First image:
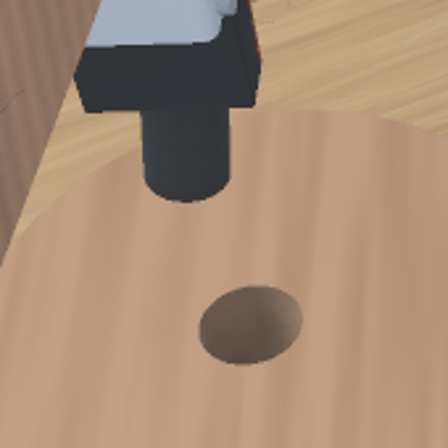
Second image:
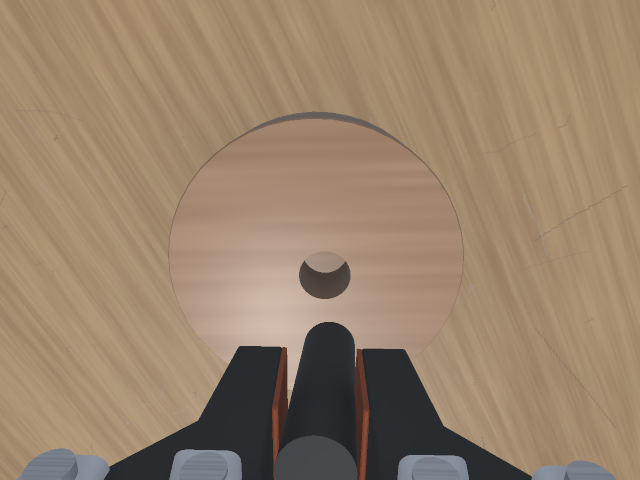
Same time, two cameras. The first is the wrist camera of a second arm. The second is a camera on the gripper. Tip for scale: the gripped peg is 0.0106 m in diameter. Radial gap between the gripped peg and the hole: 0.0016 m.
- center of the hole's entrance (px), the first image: (250, 324)
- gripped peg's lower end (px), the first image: (187, 173)
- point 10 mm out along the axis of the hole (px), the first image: (238, 272)
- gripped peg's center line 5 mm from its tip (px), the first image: (186, 142)
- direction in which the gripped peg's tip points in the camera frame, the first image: [-0.06, 0.78, 0.63]
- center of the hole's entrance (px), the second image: (324, 275)
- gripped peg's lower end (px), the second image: (329, 345)
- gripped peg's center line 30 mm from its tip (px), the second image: (319, 432)
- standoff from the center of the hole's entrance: 29.2 mm
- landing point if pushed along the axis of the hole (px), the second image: (328, 286)
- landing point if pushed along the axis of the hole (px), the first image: (225, 331)
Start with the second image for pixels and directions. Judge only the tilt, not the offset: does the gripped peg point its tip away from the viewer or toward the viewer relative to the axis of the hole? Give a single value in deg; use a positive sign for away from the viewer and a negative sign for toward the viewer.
8
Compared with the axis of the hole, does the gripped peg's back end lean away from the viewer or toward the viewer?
toward
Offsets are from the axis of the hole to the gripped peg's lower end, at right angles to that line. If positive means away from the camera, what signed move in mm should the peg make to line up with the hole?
-3.3 mm
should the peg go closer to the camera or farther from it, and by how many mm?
closer to the camera, 3.3 mm
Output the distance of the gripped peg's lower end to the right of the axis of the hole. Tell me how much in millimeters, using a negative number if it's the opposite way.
1.1
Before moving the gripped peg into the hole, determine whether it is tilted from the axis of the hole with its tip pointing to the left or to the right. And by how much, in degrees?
right, 3°
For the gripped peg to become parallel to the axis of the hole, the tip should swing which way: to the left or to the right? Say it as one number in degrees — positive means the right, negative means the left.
-3
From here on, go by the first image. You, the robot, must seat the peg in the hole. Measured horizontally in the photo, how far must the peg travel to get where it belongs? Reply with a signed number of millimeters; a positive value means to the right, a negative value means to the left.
+3.5 mm
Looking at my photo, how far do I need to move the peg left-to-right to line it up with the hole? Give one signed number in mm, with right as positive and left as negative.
+3.5 mm
